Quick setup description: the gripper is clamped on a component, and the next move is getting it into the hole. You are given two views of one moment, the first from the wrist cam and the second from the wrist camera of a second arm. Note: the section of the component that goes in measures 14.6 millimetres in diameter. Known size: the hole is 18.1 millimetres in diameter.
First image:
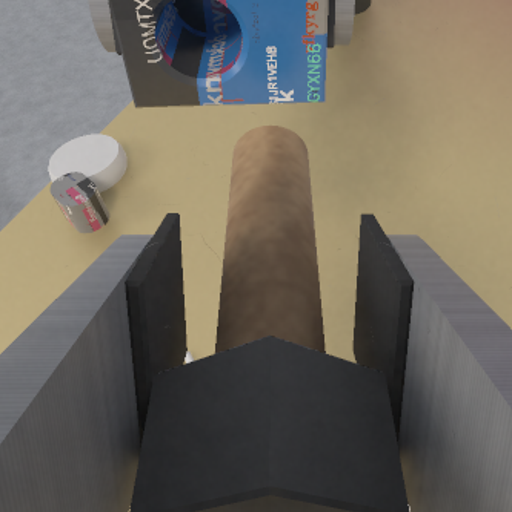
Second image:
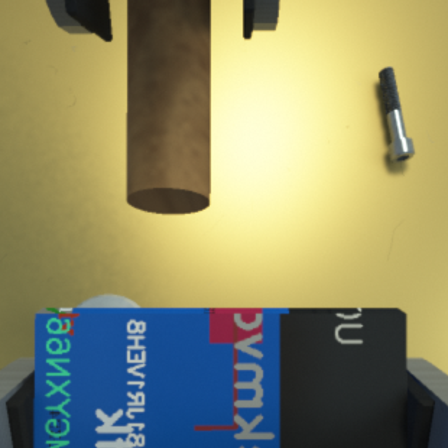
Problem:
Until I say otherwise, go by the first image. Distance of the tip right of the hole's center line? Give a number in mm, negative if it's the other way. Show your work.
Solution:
Tip at [270, 157], hole at [198, 41]
Gap along the axis ≈ 21.4 mm
Pushed straight in, it lands at [270, 100]
Its miss has a component of 78.0 px right
Scale that way ≈ 4.69 px/mm
Offset = 78.0 / 4.69 = 16.6 mm
Final answer: 16.6
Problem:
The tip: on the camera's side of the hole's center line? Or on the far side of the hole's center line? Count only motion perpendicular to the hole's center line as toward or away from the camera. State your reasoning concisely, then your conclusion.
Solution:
The first image: tip at [270, 157], hole at [198, 41]
The second image: tip at [168, 202], hole at [256, 317]
Let g be the gap along the axis, d the offset away from the first image's camera, and s the offset to the right in the first image
s ≈ 16.6 mm
In the first image it looks 16.8 mm out along the axis: 0.43 g + 0.89 d - 0.15 s = 16.8
In the second image it looks 20.2 mm out along the axis: 1.0 g - 0.08 d - 0.01 s = 20.2
Solving: g = 21.3 mm, d = 11.4 mm
Final answer: Far side
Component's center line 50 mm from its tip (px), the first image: [270, 399]
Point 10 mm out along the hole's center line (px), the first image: [192, 64]
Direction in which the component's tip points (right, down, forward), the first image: [-0.02, -0.68, 0.73]
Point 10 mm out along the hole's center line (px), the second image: [256, 249]
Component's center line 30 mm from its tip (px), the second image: [169, 34]
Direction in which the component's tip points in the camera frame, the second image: [0.00, 1.00, -0.02]
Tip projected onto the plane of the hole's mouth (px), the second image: [168, 324]
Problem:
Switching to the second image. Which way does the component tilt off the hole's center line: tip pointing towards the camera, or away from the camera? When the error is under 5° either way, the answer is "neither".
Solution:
neither
